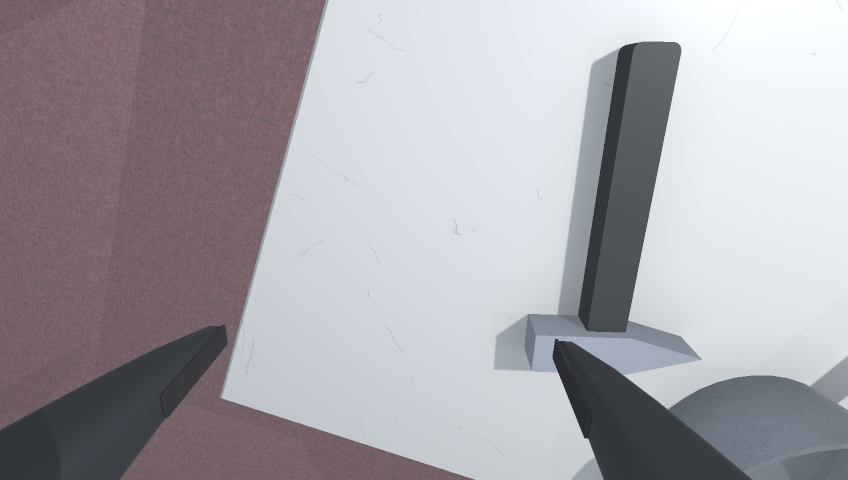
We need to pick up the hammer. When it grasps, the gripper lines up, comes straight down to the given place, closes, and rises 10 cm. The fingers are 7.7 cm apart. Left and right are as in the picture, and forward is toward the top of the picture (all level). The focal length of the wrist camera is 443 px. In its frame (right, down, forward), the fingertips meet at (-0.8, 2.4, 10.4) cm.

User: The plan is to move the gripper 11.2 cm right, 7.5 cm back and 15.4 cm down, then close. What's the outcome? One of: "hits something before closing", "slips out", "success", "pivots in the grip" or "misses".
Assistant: success
